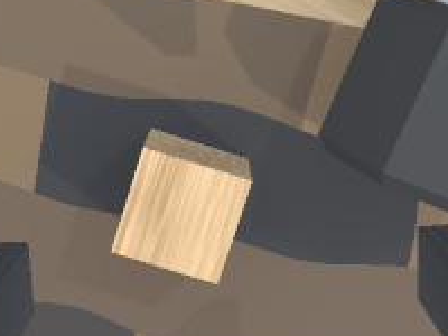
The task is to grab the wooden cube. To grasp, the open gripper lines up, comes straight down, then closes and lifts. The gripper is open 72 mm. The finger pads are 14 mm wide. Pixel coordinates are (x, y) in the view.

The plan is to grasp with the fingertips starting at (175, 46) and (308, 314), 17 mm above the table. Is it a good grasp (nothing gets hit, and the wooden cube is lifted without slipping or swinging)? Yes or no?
No
